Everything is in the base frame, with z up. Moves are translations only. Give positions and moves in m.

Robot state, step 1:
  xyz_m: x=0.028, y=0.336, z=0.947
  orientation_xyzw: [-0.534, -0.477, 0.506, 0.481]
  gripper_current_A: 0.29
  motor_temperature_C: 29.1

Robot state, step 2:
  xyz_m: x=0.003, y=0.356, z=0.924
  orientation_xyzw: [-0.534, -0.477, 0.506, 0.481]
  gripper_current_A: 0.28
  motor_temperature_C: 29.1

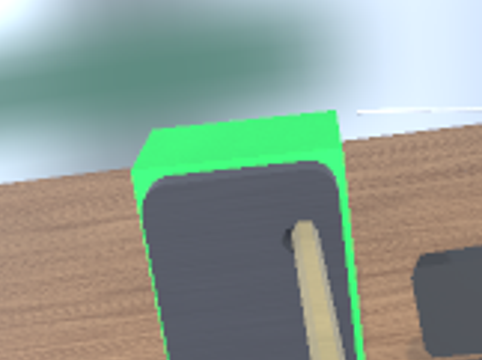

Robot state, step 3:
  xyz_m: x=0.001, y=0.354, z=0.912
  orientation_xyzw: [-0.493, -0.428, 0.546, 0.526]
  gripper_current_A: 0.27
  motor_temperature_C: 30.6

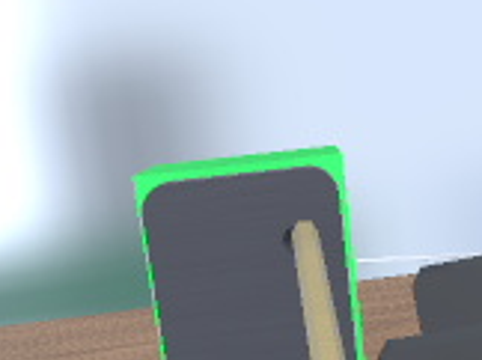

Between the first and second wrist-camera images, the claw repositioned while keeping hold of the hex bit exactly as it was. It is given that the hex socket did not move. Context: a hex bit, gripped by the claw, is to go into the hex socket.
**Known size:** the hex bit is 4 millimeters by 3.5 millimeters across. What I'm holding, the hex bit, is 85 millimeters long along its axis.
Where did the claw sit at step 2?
x=0.003, y=0.356, z=0.924
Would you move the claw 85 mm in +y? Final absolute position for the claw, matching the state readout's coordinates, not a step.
x=0.001, y=0.439, z=0.912
